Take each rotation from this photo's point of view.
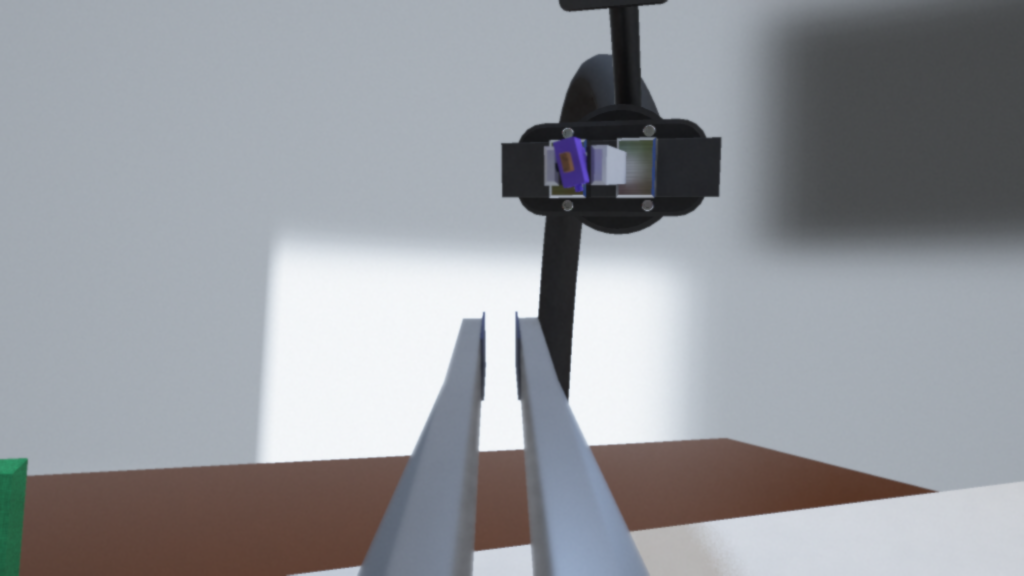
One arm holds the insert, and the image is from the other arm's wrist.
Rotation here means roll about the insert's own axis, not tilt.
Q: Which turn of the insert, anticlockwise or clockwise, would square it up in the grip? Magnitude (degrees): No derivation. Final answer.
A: clockwise, 14°
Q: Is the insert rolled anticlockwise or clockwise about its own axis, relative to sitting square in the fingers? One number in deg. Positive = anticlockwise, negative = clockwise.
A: +14
